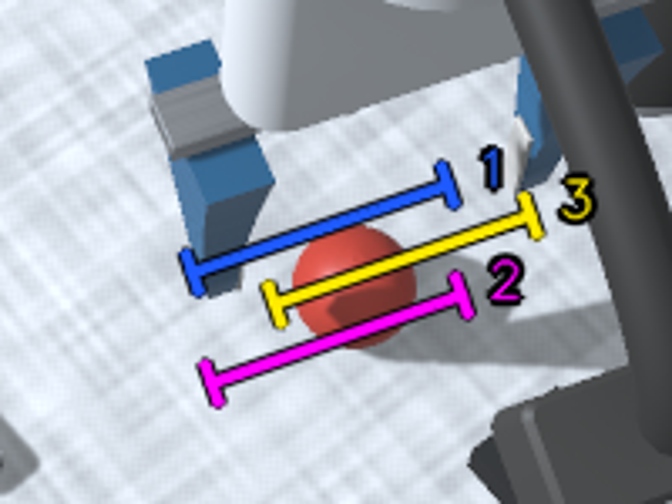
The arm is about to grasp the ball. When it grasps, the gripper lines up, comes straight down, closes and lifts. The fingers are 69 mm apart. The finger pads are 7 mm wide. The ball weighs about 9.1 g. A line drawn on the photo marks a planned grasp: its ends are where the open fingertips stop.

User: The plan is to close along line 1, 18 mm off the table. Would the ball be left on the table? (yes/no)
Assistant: yes
